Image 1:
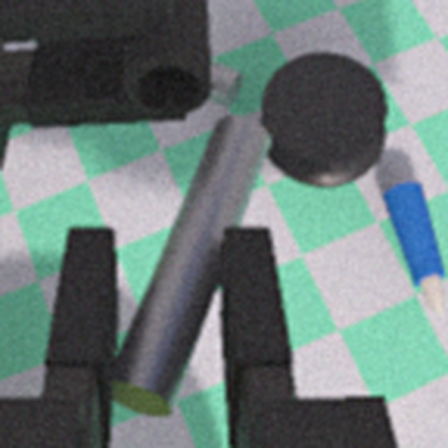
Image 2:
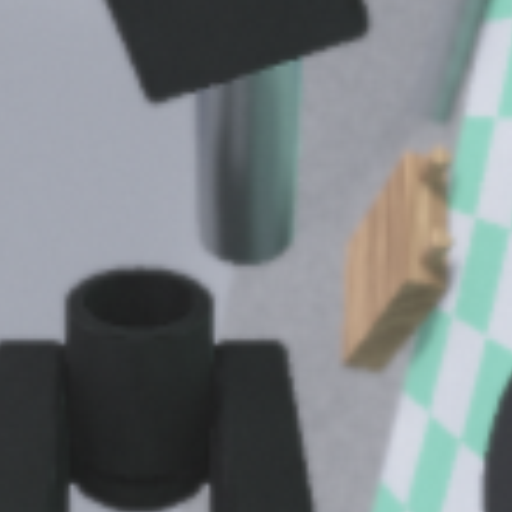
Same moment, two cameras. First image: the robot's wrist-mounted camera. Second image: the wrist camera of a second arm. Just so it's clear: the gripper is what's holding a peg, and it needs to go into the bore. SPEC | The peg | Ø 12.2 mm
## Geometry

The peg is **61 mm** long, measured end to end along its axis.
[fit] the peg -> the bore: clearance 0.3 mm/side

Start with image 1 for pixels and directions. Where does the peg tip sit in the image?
(241, 136)

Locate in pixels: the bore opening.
(168, 89)

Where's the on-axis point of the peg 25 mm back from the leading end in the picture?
(204, 230)

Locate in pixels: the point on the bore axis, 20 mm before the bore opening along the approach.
(168, 169)

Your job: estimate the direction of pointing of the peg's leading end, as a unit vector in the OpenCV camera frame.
[0.32, -0.74, 0.59]

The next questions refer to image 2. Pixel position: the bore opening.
(139, 299)

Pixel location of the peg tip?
(246, 229)

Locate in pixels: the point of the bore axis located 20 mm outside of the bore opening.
(139, 137)

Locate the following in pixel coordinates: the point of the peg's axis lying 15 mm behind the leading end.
(247, 137)

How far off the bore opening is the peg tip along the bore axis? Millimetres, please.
2 mm

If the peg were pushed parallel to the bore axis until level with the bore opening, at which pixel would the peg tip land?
(245, 247)

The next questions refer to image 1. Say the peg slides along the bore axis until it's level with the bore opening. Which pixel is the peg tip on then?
(241, 127)

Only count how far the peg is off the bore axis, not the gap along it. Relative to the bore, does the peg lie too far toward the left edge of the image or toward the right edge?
It lies too far toward the right edge.

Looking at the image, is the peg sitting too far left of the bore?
No

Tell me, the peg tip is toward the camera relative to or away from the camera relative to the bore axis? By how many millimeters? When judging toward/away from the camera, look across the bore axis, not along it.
12 mm away

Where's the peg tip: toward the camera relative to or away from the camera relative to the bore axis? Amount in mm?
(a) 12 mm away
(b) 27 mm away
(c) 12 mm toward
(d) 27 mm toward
a

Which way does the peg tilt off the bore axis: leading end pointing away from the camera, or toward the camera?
away

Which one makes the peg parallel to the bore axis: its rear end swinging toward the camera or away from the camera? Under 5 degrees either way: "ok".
ok

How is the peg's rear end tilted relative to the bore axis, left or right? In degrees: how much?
19.0 degrees left

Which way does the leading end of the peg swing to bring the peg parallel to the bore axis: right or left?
left

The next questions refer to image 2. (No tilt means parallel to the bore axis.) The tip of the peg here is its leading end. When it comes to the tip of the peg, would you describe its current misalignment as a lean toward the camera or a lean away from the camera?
Away
